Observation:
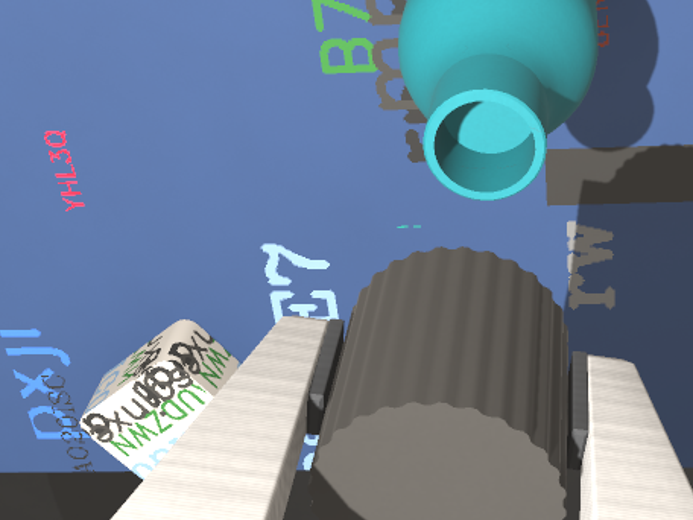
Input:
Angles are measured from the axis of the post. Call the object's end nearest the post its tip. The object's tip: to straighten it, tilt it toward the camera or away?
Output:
Away, by 1.5°.
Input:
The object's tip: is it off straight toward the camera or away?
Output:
Toward, by 1.5°.
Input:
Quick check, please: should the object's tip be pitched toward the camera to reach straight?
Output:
No
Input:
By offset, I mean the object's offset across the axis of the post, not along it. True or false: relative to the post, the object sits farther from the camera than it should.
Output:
False
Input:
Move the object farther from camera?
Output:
Yes
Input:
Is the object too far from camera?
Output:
No
